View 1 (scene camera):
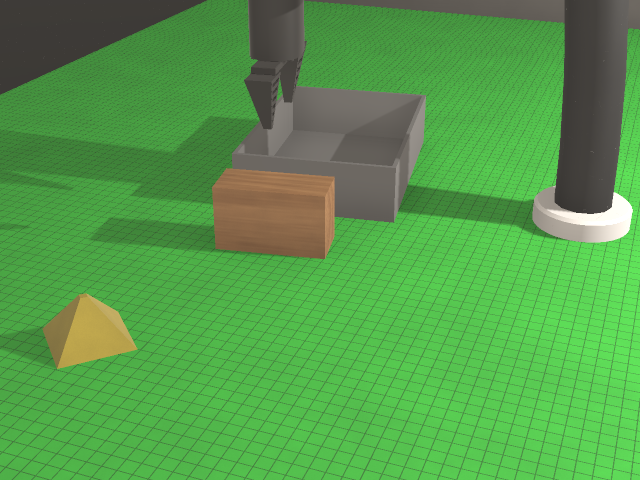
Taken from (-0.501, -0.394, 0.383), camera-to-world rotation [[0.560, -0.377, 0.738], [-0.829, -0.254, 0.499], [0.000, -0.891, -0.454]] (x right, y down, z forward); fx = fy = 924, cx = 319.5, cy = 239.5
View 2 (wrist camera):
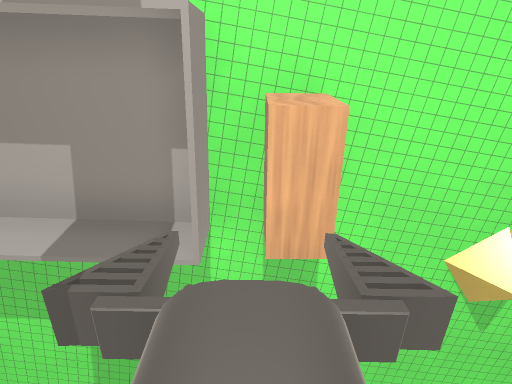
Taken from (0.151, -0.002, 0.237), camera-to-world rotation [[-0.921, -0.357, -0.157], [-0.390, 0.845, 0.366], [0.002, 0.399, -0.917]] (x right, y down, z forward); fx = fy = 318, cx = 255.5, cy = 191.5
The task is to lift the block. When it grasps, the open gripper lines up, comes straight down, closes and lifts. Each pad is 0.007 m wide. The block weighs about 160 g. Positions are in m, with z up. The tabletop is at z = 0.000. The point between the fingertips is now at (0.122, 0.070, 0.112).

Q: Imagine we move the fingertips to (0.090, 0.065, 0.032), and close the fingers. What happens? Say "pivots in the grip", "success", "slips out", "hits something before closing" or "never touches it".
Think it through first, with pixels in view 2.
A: Open fingertips: (250, 185) and (345, 187)
Their height above the table: 0.032 m
Way in: clear.
The fingers overlap it by 0.028 m from their tips.
Width at the pads: 0.043 m
Once gripped, the pads press on it head-on.
Weight: about 160 g
Center of mass: (297, 173), 0.009 m horizontally from the middle of where it's gripped
The pads can hold that.
Answer: success

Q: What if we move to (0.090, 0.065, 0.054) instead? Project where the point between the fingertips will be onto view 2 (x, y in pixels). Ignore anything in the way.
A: (302, 199)

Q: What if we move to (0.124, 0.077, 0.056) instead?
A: (245, 197)

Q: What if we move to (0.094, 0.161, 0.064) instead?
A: (239, 316)

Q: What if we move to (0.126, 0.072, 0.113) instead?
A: (243, 239)
